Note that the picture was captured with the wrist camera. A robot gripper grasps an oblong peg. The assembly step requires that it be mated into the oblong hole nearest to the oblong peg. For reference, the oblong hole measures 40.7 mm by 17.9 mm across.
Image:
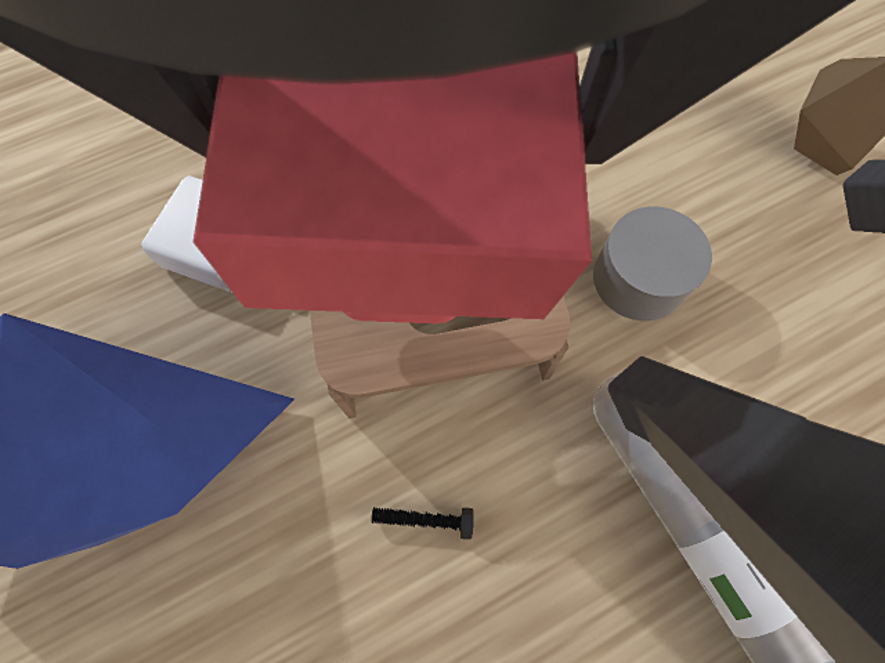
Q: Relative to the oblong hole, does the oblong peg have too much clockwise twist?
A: Yes.

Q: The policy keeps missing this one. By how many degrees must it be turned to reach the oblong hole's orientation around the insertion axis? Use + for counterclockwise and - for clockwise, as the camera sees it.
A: 11.9°

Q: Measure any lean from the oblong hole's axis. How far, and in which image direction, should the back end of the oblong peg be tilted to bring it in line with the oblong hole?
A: 5.1° to the left

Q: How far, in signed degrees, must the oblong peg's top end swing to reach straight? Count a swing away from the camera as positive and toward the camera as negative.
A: +4.3°

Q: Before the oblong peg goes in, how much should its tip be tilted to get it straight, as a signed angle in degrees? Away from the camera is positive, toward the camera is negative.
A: -4.3°

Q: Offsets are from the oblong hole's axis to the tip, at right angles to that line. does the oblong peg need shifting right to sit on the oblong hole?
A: yes

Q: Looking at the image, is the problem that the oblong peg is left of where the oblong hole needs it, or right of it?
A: It's left of it.

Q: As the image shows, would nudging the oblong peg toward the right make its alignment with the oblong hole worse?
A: No

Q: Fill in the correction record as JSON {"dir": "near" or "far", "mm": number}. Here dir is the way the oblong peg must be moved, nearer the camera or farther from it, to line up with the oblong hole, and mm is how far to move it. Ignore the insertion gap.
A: {"dir": "far", "mm": 2}

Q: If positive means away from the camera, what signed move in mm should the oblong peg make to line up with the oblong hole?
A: +2 mm
